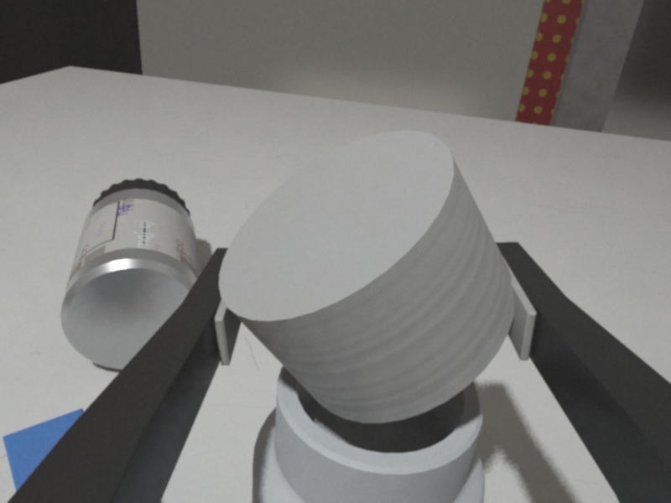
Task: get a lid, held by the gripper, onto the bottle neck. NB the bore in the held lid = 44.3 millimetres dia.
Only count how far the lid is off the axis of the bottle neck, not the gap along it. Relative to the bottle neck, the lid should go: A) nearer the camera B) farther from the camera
A

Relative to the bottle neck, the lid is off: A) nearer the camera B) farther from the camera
B

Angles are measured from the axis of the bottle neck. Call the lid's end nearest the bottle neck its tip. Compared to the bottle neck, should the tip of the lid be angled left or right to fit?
Left.

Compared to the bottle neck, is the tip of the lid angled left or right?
Right.

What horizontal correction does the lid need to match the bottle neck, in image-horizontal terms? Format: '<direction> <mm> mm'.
left 2 mm

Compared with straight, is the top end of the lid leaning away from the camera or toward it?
Toward

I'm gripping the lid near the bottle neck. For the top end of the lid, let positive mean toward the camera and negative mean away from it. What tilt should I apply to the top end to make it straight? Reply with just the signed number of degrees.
-17

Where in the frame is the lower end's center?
(401, 319)

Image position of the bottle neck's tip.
(379, 385)

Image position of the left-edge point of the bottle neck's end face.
(284, 367)

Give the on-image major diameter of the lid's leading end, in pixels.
231 px

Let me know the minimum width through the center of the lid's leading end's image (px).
159 px

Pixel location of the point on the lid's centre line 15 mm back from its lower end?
(367, 271)

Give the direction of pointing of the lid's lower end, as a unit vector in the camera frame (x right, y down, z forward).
[0.50, 0.69, 0.53]

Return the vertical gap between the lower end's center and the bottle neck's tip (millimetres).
15 mm

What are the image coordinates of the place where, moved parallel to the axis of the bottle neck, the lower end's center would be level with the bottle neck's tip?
(391, 376)

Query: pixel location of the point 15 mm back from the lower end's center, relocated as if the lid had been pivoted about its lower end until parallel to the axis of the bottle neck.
(412, 256)
